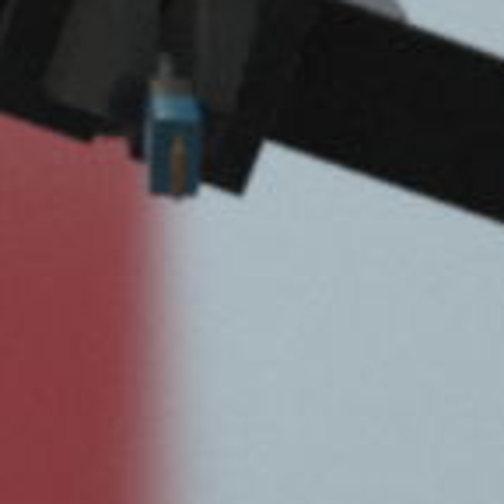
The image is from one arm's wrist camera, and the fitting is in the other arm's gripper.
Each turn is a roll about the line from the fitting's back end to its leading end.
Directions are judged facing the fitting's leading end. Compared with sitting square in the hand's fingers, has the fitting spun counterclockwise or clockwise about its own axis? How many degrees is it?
Counterclockwise, 18 degrees

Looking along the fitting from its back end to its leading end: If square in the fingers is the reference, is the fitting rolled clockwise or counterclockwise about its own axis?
Clockwise

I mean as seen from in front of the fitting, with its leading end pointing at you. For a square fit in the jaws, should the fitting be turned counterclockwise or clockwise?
Clockwise
